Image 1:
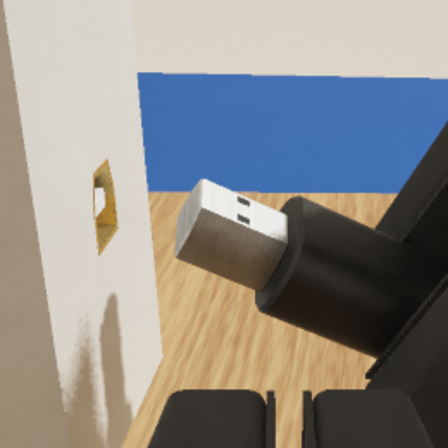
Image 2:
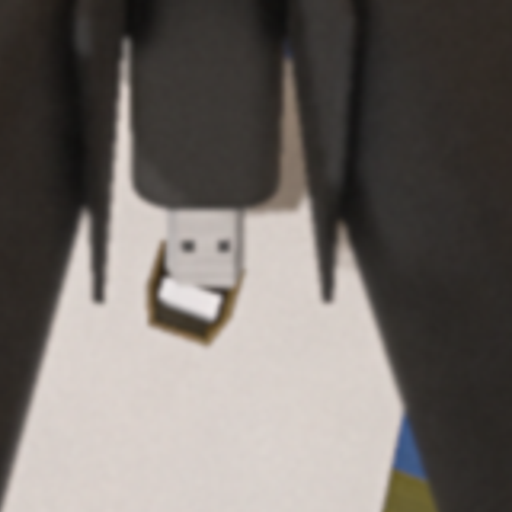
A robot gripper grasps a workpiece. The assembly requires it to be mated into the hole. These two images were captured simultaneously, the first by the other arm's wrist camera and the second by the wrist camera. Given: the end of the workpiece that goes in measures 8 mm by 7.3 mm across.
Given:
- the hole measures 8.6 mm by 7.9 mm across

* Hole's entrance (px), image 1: (104, 204)
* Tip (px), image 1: (187, 214)
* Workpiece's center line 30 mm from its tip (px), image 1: (397, 303)
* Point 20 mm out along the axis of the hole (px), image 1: (268, 206)
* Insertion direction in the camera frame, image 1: [-0.99, -0.04, 0.11]
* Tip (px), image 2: (205, 262)
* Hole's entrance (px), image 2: (191, 294)
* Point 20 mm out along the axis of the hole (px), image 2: (214, 247)
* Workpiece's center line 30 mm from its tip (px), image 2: (206, 17)
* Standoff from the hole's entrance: 10.1 mm
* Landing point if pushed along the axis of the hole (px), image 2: (194, 285)
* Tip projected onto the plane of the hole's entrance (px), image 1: (105, 213)

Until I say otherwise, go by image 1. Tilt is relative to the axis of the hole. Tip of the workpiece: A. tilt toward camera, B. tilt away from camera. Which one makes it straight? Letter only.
B

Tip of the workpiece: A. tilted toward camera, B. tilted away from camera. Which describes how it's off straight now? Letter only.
A

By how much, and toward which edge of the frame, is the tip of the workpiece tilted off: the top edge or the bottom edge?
21.6° toward the top edge

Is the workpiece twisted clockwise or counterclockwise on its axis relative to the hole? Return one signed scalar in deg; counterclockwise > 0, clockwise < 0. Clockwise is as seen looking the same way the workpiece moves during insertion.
+16.3

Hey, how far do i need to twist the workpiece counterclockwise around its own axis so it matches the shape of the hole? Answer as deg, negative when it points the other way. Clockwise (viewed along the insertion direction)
-16.3

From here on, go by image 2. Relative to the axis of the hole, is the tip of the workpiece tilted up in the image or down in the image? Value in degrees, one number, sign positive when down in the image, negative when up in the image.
+31.7
